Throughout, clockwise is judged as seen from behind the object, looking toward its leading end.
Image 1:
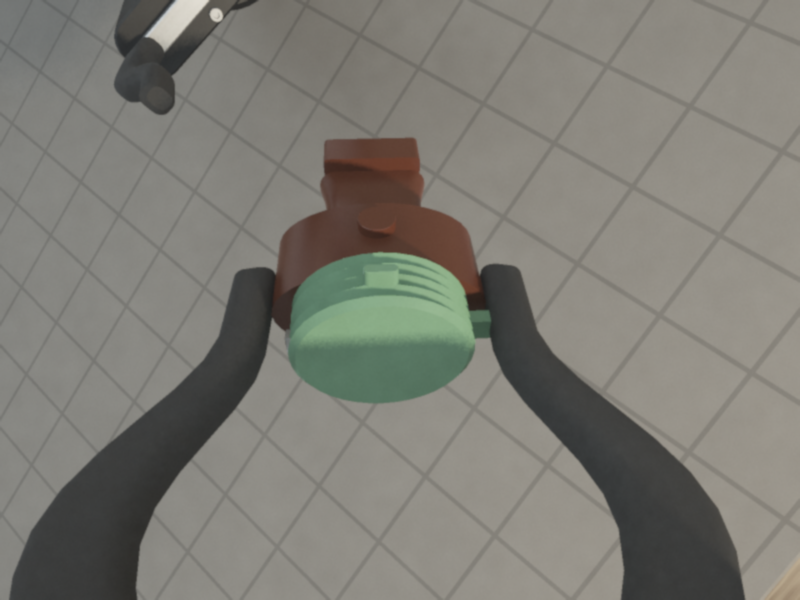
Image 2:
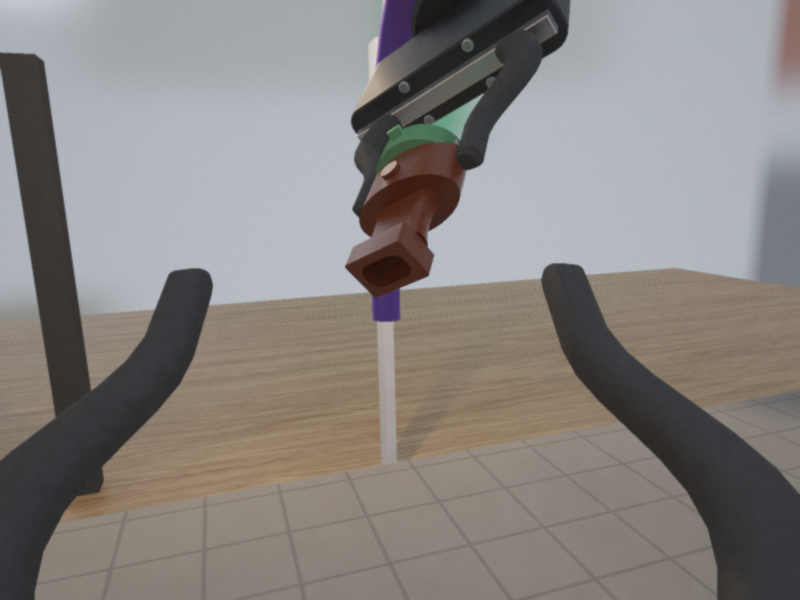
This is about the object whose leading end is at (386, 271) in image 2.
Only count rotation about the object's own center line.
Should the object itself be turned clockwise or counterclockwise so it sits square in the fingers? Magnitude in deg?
0.0°
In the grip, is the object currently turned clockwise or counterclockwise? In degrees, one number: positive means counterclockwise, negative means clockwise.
0.0
